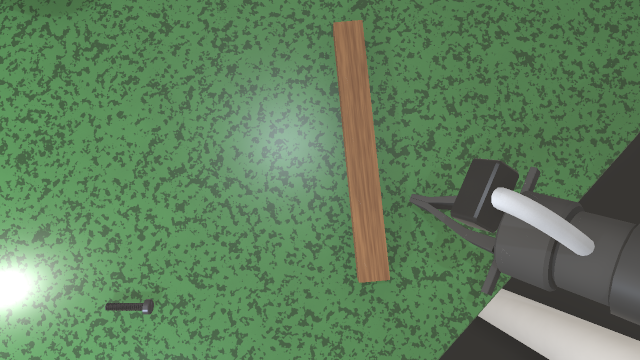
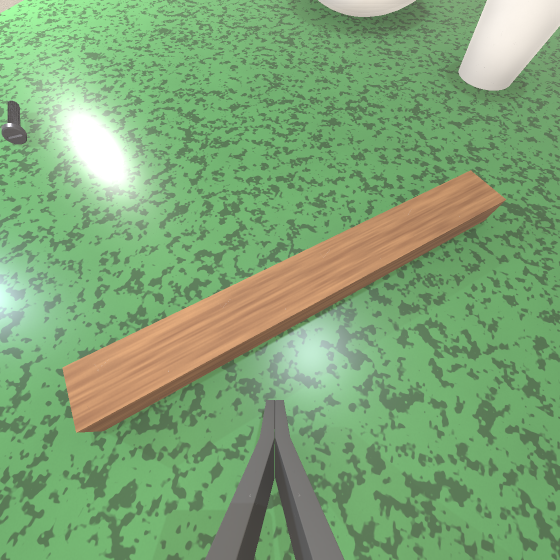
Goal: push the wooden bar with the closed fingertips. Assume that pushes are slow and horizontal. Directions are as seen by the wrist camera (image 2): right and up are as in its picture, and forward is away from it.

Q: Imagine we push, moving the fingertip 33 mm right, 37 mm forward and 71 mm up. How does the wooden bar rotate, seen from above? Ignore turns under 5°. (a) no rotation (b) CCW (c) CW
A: a

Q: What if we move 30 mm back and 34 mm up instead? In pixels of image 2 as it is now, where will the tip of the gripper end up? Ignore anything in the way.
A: (273, 366)

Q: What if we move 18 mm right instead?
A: (312, 418)
